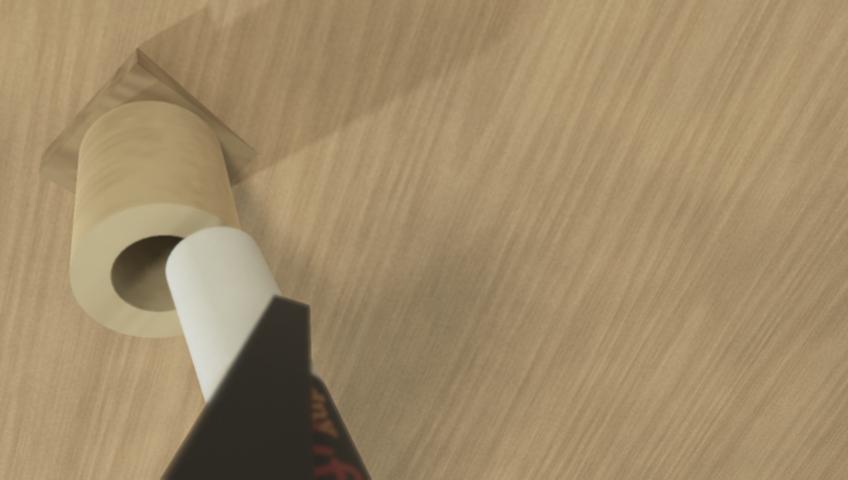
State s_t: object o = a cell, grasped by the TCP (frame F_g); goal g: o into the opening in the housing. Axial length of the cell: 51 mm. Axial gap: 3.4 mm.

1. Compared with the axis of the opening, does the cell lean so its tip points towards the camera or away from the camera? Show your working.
If it were straight, the cell would be seen about 37° from end-on
It's seen about 39° from end-on
Its back end leans 39 - 37 = 2° away from the camera, so its tip points towards the camera
=> Towards

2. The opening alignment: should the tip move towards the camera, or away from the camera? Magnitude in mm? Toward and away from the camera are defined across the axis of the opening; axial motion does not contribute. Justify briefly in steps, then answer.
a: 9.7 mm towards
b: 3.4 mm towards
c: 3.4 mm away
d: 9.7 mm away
Tip at (213, 263), opening at (163, 274)
Gap along the axis ≈ 3.4 mm
Pushed straight in, it lands at (211, 251)
Its miss has a component of 17.3 px towards the camera
Scale that way ≈ 5.08 px/mm
Offset = 17.3 / 5.08 = 3.4 mm
=> c

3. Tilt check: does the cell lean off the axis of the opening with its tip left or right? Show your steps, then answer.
Tip at (213, 263)
10 mm back along its center line: (230, 304)
If it were straight, that would be at (221, 304)
The difference has a component of 9.0 px right
At about 7.2 px/mm, that's 9.0 / 7.2 = 1.2 mm
Its back end leans asin(1.2 / 10) = 7° that way, so its tip points left
=> Left

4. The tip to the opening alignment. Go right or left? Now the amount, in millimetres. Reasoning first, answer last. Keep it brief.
Tip at (213, 263), opening at (163, 274)
Gap along the axis ≈ 3.4 mm
Pushed straight in, it lands at (211, 251)
Its miss has a component of 51.1 px right
Scale that way ≈ 6.67 px/mm
Offset = 51.1 / 6.67 = 7.7 mm
=> Left, 7.7 mm
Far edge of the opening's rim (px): (168, 311)
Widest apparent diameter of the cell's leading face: 96 px
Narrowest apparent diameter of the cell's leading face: 71 px
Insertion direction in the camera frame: [-0.33, -0.57, 0.76]
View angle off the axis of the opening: 37°
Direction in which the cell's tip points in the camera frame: [-0.44, -0.57, 0.69]
